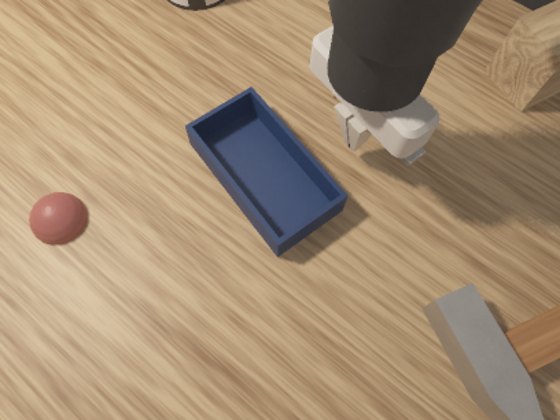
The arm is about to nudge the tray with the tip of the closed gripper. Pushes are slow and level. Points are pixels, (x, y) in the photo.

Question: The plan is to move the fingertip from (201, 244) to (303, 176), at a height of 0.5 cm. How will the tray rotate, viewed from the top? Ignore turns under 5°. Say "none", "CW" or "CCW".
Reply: CCW
